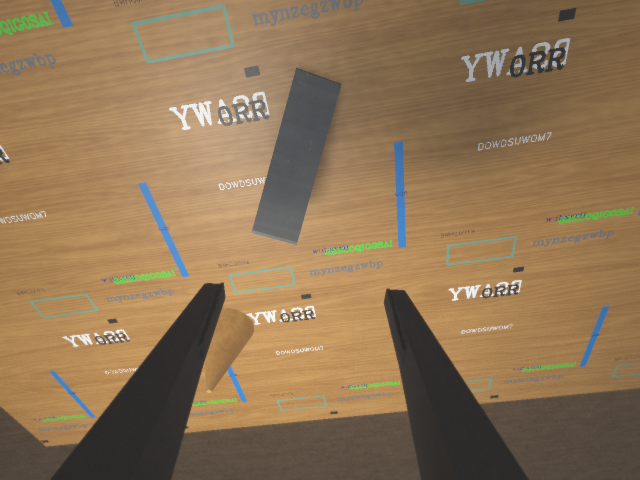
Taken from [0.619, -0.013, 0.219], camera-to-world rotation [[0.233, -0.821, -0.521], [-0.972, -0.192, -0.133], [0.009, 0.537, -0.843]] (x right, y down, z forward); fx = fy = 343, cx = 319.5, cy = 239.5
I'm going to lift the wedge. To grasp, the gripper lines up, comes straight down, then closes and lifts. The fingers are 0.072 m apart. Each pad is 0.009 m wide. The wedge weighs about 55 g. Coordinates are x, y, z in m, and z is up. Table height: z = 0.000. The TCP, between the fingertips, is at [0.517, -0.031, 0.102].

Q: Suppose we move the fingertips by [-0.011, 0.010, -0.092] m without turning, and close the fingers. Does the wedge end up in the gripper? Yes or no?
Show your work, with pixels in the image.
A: Open fingertips: [238, 210] and [343, 214]
Their height above the table: 0.010 m
Way in: clear.
The fingers overlap it by 0.038 m from their tips.
Width at the pads: 0.027 m
Once gripped, the pads press on it about 15° from head-on.
Weight: about 55 g
Center of mass: [291, 173], 0.030 m horizontally from the middle of where it's gripped
The pads can hold that.
Answer: Yes

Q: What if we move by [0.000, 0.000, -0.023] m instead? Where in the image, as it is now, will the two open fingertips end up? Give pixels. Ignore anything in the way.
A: [235, 259] and [377, 264]

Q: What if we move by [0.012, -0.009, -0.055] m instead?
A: [263, 213] and [389, 218]

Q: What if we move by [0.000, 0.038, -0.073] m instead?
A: [189, 200] and [307, 205]

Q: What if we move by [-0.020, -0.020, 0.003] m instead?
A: [261, 331] and [410, 335]

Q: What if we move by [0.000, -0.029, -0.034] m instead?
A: [293, 257] and [425, 262]

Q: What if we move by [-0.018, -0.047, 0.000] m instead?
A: [317, 333] and [461, 338]

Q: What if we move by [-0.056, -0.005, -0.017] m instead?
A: [231, 345] and [356, 348]

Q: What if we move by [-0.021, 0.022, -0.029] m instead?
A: [192, 275] and [325, 280]
